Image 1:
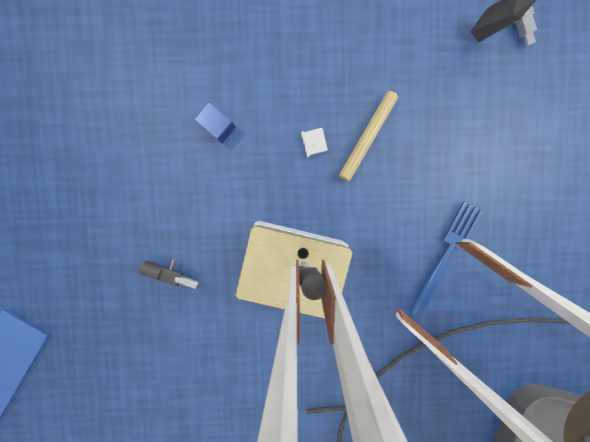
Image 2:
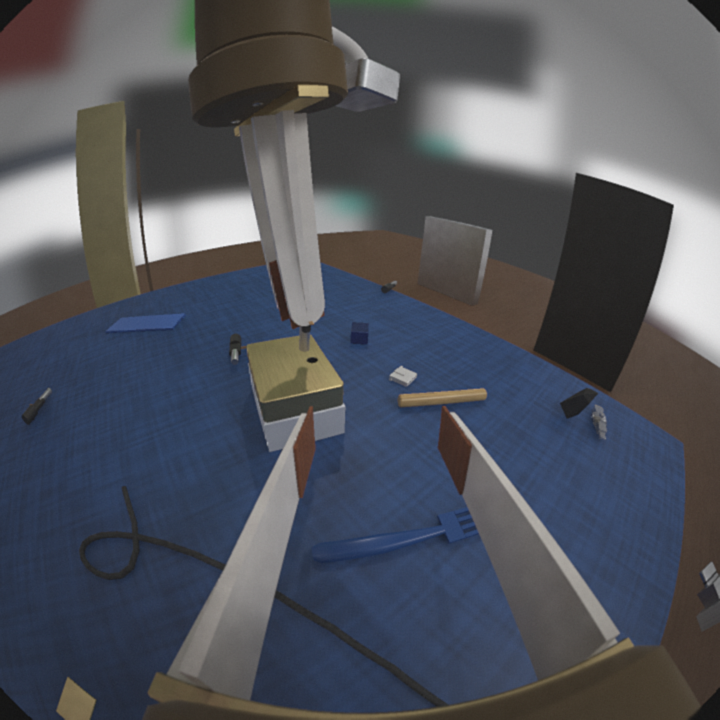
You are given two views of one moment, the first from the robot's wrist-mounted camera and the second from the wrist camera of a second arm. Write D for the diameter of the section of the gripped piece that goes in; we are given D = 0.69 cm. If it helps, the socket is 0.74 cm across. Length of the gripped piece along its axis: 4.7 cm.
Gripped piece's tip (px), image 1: (304, 265)
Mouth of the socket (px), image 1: (302, 253)
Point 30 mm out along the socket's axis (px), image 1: (305, 263)
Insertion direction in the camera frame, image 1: [-0.02, -0.07, 1.00]
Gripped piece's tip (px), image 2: (304, 349)
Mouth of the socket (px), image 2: (312, 360)
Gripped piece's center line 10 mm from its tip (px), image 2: (304, 336)
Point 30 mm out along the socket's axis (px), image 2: (311, 320)
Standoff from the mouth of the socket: 11 mm
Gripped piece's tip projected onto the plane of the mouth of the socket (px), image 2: (304, 362)
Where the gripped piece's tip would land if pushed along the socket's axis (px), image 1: (303, 262)
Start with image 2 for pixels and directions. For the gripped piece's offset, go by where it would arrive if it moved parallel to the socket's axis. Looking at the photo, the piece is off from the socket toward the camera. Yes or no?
Yes
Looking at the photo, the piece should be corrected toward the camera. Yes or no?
No
